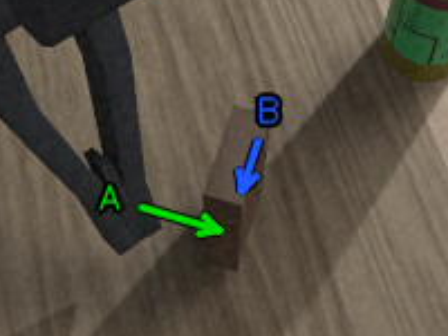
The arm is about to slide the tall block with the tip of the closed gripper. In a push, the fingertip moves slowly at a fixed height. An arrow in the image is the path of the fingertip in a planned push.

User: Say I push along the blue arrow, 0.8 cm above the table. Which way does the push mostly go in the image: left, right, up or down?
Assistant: down

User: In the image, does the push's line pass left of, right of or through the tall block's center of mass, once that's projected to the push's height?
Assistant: Through it

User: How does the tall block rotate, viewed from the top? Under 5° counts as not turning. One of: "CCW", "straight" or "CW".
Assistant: straight
